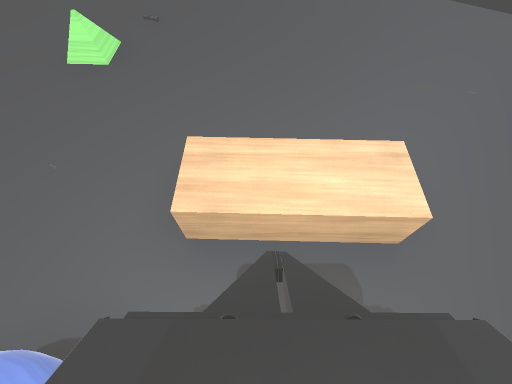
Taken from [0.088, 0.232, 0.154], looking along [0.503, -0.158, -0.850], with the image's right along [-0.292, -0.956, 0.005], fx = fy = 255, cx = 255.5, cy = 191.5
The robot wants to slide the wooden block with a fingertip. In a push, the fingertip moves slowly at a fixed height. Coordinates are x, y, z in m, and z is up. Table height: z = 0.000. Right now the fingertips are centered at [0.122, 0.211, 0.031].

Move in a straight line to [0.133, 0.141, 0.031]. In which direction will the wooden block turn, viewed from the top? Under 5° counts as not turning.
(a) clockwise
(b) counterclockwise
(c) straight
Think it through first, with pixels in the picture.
The push goes from [275, 257] to [390, 202].
In the picture, it goes mostly right.
The center of mass is at [293, 190]. Projected to the push's height, it's at [296, 178].
The push's line passes below the center of mass.
Pushing right, below the center of mass, turns it counterclockwise.
Answer: b
